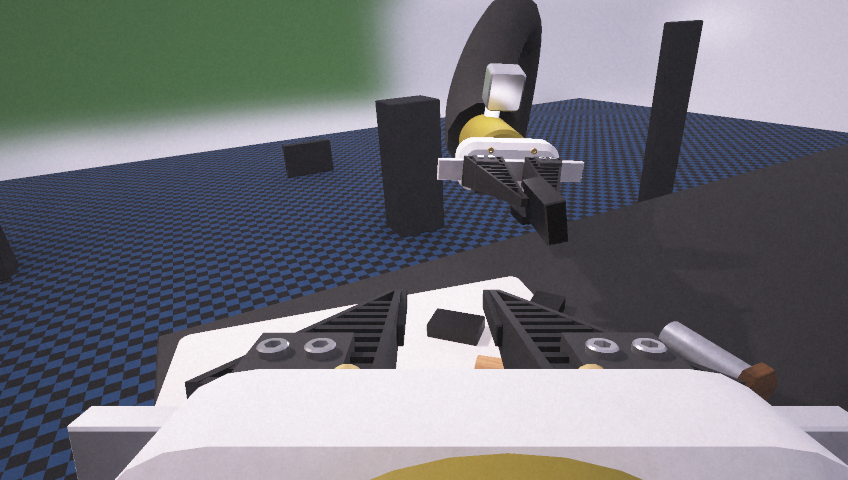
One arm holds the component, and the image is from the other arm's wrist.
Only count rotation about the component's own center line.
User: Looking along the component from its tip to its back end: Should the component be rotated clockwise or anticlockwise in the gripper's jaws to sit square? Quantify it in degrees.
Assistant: 14 deg clockwise
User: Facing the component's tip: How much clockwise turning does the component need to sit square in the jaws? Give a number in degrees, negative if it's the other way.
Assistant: 14
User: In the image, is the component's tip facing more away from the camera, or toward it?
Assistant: Toward
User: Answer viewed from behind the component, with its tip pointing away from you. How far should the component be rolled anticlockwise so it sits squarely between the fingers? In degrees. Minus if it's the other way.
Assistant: 14
